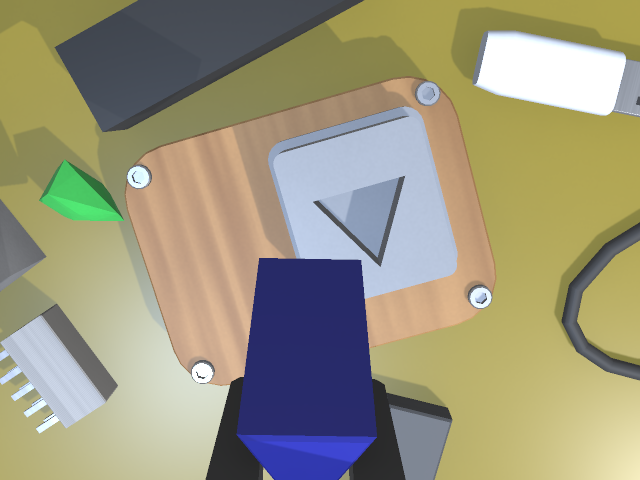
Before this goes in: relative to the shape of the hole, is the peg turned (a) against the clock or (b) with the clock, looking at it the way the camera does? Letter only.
b
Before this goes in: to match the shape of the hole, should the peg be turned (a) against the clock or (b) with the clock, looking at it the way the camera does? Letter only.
a
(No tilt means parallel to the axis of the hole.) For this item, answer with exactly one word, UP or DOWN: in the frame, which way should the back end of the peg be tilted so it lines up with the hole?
UP
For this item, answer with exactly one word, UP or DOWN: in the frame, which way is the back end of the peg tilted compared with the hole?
DOWN
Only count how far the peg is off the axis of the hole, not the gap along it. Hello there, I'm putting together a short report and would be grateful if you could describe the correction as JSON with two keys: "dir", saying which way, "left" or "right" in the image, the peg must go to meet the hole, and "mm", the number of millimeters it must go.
{"dir": "right", "mm": 10.9}
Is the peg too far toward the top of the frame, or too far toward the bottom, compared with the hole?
Too far toward the bottom
